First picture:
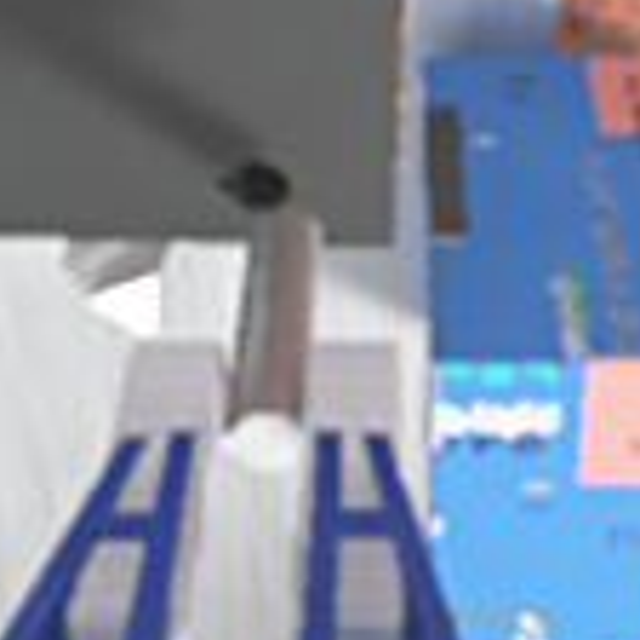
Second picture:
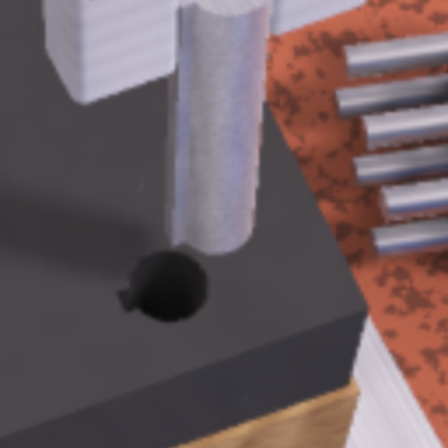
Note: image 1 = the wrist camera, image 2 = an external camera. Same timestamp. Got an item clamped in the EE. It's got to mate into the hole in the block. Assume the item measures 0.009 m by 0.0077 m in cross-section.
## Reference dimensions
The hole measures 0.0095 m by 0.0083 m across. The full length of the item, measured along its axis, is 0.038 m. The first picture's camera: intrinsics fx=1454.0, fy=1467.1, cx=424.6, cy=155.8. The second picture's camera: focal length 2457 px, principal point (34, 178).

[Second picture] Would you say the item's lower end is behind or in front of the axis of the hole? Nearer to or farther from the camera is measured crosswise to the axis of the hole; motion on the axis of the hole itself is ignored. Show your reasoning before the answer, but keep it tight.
The second picture: tip at (214, 221), hole at (168, 285)
The first picture: tip at (290, 233), hole at (258, 188)
Let g be the gap along the axis, d the offset away from the second picture's camera, and s the offset to the right in the second picture
s ≈ 3.9 mm
In the second picture it looks 6.9 mm out along the axis: 0.46 g + 0.89 d - 0.02 s = 6.9
In the first picture it looks 5.2 mm out along the axis: 0.62 g - 0.73 d + 0.3 s = 5.2
Solving: g = 9.8 mm, d = 2.8 mm
=> Behind

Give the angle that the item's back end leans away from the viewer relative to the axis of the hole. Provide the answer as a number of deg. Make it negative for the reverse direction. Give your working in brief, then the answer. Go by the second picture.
If it were straight, the item would be seen about 29° from end-on
It's seen about 33° from end-on
Its back end leans 33 - 29 = 4° away from the viewer, so its tip points toward the viewer
=> +4

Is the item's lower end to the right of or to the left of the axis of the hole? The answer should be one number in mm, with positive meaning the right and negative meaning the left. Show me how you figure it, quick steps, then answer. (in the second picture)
Tip at (214, 221), hole at (168, 285)
Gap along the axis ≈ 9.9 mm
Pushed straight in, it lands at (208, 266)
Its miss has a component of 38.0 px to the right
Scale that way ≈ 9.64 px/mm
Offset = 38.0 / 9.64 = 3.9 mm
=> +3.9

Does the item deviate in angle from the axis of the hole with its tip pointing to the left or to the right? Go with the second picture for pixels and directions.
Right

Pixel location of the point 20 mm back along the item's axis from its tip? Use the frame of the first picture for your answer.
(280, 332)

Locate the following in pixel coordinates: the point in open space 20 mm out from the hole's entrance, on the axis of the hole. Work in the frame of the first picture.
(246, 289)

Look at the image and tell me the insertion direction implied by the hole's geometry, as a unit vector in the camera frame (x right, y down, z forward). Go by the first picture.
[-0.02, -0.60, 0.80]

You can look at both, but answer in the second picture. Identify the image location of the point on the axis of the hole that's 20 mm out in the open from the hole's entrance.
(178, 191)

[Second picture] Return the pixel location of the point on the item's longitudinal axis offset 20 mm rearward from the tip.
(221, 104)

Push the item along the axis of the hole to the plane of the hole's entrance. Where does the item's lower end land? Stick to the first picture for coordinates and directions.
(294, 186)

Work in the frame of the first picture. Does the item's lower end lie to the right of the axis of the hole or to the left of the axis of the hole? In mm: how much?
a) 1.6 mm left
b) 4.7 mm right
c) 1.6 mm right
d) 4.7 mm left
b

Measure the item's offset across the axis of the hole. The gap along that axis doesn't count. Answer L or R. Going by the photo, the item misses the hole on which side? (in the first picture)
R

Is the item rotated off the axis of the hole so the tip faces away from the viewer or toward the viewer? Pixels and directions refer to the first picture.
Away

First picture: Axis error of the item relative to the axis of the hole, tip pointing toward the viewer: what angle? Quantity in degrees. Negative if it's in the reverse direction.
-5
